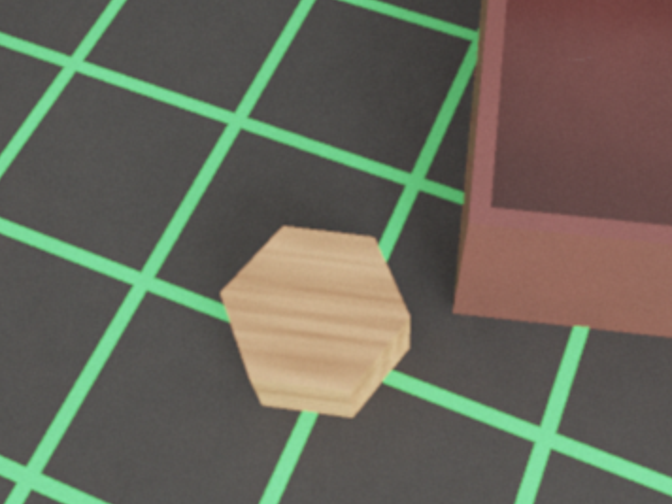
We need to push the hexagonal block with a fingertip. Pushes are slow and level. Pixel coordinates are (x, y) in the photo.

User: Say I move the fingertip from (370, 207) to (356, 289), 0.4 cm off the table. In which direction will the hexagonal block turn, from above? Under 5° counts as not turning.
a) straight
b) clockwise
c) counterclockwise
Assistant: b
